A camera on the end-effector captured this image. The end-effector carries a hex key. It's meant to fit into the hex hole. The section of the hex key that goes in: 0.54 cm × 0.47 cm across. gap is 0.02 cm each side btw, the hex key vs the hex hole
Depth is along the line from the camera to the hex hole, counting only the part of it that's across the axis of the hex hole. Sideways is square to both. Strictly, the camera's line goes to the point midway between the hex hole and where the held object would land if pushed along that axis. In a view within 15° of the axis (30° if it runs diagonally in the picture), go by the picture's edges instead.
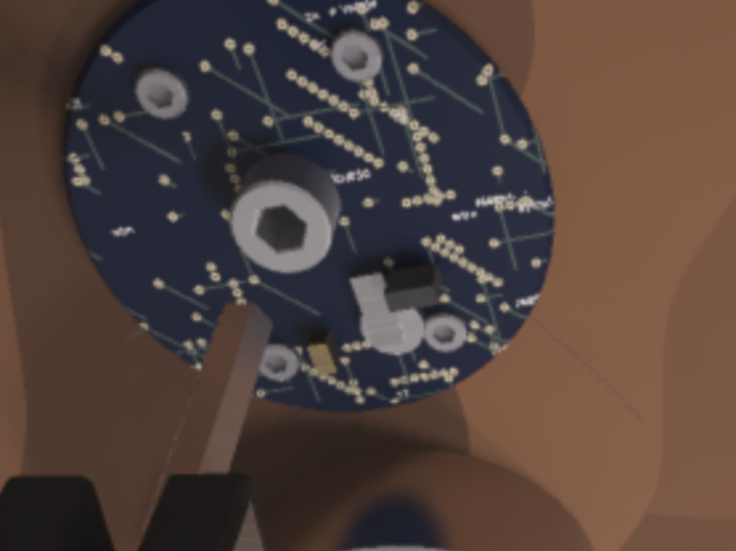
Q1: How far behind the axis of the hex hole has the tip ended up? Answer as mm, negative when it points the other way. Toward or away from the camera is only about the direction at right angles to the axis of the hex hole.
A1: -1
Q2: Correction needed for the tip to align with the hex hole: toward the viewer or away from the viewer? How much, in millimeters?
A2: Away, 1 mm
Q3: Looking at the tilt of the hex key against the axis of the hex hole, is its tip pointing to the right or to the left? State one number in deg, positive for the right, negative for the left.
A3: -1
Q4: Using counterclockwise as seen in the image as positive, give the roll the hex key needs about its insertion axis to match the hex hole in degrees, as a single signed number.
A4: 11
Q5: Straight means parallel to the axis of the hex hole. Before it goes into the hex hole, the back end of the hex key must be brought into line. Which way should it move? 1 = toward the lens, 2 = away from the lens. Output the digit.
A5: 1
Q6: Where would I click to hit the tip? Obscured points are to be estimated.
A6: x=245, y=321
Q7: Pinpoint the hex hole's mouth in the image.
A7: x=279, y=229
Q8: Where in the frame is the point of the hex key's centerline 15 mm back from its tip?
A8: x=213, y=418
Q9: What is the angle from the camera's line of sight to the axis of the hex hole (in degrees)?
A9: 29°
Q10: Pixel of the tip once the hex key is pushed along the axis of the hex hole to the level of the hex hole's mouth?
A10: x=282, y=225
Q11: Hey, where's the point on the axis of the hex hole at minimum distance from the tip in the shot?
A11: x=243, y=325
